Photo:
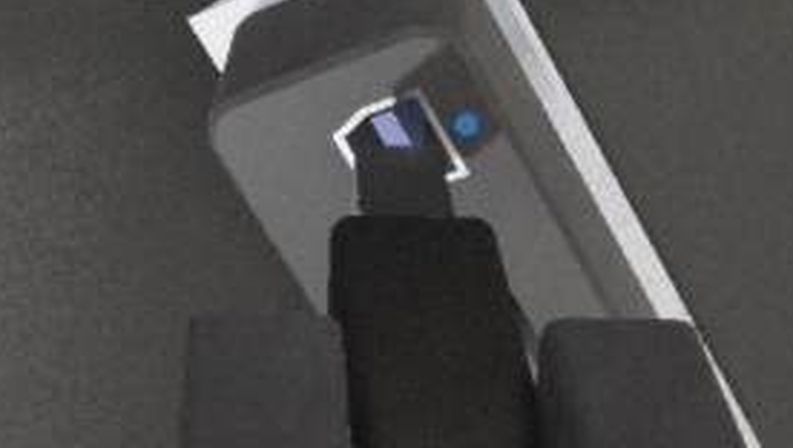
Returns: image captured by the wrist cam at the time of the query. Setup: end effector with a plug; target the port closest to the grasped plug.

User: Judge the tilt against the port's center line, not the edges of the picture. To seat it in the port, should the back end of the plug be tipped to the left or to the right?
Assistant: left
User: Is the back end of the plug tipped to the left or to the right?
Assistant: right
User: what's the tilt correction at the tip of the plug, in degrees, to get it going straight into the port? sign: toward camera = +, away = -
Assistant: +4°
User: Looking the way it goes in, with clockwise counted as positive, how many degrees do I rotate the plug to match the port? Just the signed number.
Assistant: -29
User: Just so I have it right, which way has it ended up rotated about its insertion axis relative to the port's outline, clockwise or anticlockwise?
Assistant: Clockwise
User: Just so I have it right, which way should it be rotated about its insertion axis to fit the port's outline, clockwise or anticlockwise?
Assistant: Anticlockwise
